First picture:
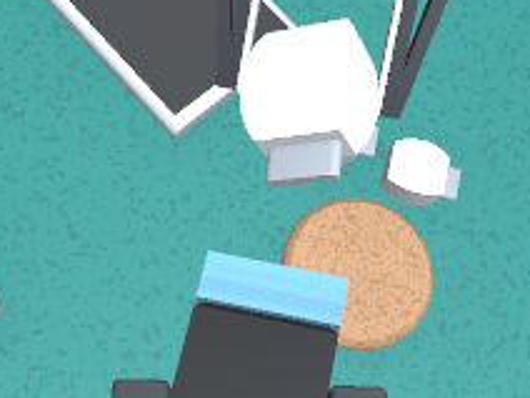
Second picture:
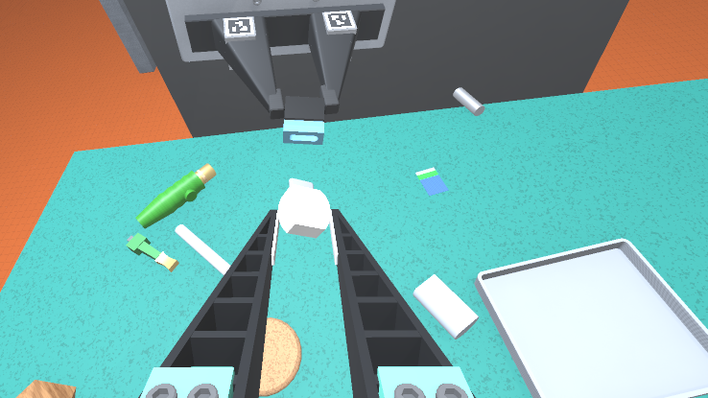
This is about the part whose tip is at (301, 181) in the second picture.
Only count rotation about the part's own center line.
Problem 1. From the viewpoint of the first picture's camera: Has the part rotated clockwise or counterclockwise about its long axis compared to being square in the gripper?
Counterclockwise

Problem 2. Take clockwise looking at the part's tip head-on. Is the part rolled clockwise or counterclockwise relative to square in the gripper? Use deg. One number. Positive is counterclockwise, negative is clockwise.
27
